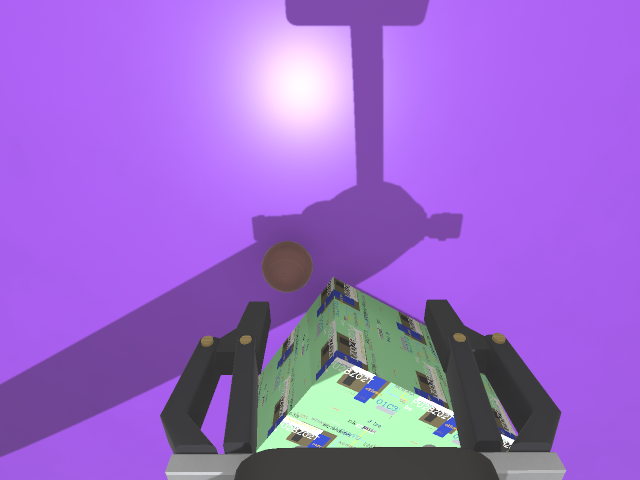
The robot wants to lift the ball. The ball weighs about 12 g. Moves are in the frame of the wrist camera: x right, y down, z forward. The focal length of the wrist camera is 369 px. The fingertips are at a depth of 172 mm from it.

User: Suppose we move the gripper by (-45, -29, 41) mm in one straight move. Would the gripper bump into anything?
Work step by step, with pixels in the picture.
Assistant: Path of the gripper's tip: (347, 311) to (263, 246)
Height above the table: 86 mm to 37 mm
Nothing is in the way.
Answer: No.

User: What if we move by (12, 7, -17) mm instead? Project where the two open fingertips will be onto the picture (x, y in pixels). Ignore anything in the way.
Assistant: (294, 335) and (466, 333)

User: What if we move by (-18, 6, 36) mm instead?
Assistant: (246, 310) and (374, 309)

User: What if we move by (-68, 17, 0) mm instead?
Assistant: (123, 348) and (277, 346)

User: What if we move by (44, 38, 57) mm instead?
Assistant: (353, 356) and (470, 354)
